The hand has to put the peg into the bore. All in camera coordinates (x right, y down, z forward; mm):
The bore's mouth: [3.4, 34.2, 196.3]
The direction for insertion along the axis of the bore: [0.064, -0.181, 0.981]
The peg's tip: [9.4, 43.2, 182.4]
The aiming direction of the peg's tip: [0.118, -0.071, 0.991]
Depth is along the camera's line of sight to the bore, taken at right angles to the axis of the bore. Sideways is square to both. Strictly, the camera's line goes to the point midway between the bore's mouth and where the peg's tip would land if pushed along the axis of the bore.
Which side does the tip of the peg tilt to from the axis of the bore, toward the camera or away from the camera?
away
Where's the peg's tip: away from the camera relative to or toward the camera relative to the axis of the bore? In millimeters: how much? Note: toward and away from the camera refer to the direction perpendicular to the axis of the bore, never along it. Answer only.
away, 6 mm
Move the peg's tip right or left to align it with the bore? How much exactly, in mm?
left, 7 mm
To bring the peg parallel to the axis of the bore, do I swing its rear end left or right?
right
